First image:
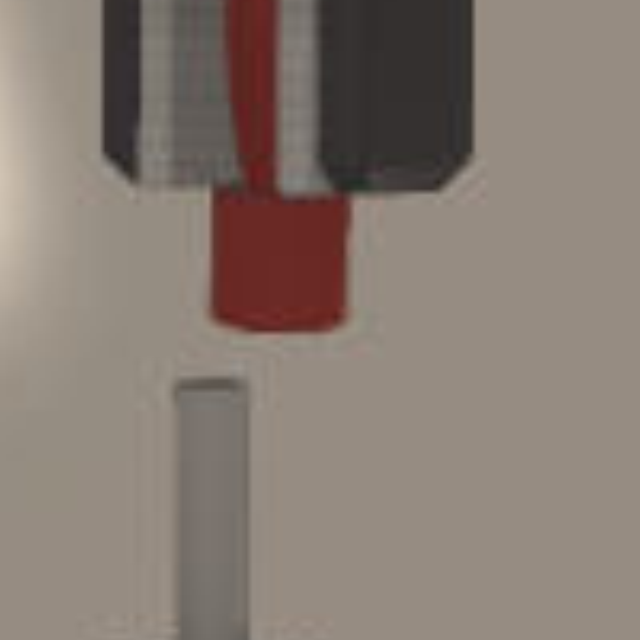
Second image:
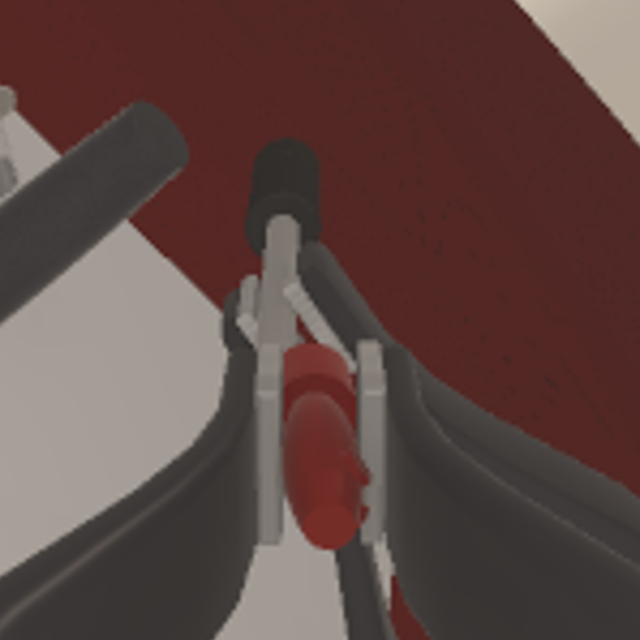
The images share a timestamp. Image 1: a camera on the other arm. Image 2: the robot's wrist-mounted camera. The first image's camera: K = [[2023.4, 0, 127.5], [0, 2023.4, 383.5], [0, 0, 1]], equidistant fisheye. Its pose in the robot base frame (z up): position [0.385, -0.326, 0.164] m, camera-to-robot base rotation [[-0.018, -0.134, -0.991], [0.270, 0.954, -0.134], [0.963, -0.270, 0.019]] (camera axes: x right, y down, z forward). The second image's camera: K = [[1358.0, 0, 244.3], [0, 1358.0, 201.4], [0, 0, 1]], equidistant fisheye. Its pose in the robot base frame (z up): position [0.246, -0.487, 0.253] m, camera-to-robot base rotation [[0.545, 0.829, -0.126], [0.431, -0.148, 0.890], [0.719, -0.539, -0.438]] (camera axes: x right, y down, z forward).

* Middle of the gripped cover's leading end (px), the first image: (278, 320)
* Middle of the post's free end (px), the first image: (211, 384)
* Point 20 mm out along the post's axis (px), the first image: (208, 96)
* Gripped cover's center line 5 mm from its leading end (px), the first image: (280, 248)
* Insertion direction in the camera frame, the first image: [0.02, 0.98, 0.19]
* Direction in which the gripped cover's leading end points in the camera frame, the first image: [-0.01, 0.97, 0.24]
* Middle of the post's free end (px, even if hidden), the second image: (273, 376)
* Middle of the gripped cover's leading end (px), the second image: (310, 378)
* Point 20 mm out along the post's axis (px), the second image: (269, 448)
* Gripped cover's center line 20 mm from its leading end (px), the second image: (320, 458)
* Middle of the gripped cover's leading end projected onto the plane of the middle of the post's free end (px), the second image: (310, 363)
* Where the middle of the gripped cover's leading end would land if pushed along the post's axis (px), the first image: (278, 386)

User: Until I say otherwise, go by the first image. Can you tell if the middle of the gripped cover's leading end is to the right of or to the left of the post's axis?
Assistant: Right

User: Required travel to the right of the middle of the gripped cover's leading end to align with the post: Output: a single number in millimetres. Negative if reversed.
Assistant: -4.6

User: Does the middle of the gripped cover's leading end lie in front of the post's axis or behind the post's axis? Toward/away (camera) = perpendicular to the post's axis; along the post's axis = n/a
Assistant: In front
